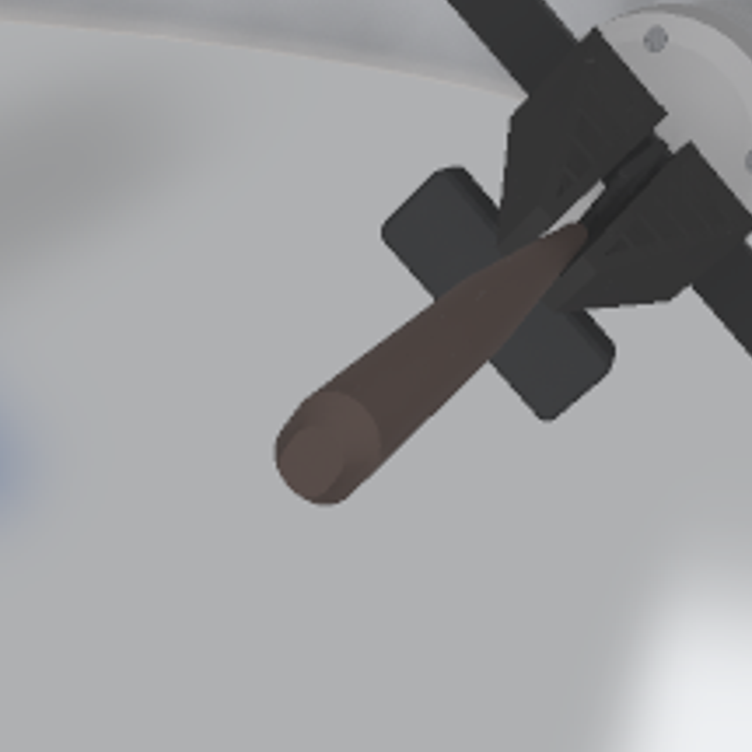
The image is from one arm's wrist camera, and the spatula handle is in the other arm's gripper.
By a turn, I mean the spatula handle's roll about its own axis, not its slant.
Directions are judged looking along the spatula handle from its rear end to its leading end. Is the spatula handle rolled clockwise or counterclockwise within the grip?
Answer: clockwise
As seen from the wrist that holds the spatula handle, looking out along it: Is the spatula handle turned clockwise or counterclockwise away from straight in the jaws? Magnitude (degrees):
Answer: 7° clockwise
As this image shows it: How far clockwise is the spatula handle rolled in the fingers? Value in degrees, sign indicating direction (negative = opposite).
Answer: -7
